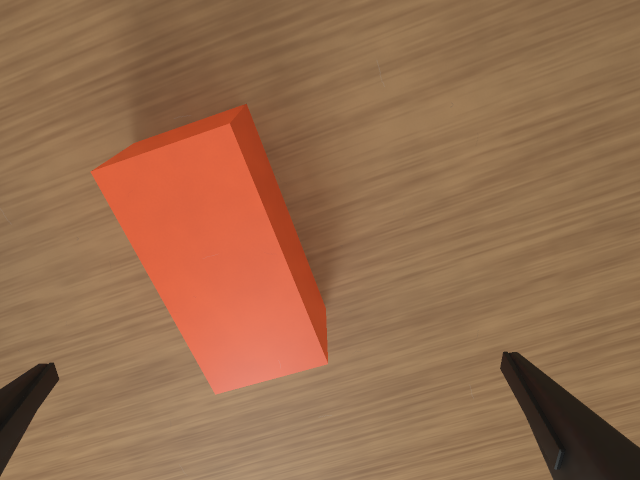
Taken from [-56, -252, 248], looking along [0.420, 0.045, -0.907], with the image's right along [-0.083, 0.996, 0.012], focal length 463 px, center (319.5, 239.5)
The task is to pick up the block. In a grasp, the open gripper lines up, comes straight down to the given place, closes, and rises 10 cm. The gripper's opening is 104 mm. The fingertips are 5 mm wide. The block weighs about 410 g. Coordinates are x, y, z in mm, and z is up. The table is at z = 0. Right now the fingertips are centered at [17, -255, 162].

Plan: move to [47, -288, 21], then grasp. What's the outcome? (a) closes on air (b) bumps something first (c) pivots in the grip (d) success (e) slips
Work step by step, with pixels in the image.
Open fingertips: [135, 232] and [329, 227]
Their height above the table: 21 mm
Way in: clear.
The fingers overlap it by 32 mm from their tips.
Width at the pads: 68 mm
Once gripped, the pads press on it about 15° from head-on.
Weight: about 410 g
Center of mass: [230, 253], 11 mm horizontally from the middle of where it's gripped
The pads can hold that.
Answer: d
